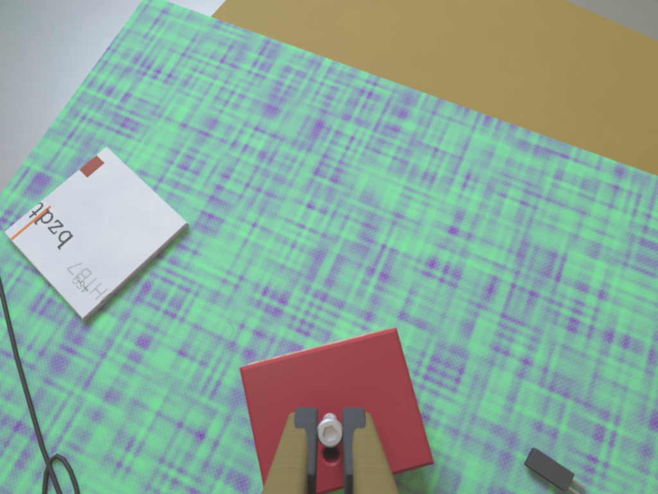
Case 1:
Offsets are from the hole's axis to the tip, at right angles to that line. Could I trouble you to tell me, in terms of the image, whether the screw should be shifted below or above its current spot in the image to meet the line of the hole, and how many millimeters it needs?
Below, 12.2 mm
